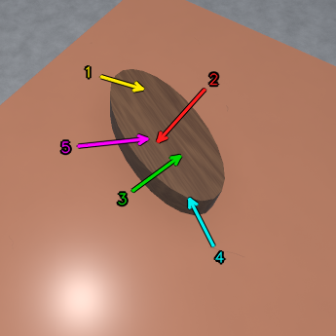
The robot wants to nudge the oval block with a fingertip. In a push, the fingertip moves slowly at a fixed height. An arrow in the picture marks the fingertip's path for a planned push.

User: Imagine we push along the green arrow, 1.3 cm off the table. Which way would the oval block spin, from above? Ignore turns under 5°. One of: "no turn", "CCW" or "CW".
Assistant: CCW
